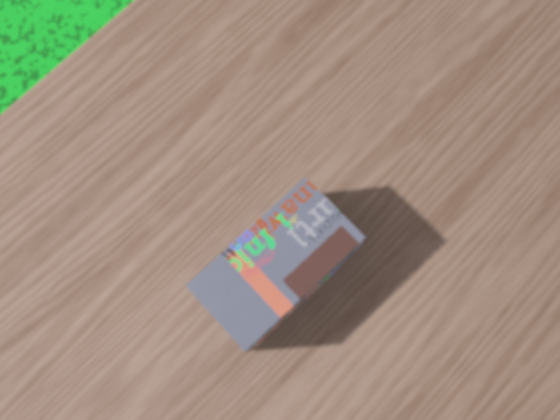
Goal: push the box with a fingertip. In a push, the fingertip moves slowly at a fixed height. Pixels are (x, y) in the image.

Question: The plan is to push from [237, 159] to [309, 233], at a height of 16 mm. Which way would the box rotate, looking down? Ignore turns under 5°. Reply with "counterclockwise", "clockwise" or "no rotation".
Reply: clockwise
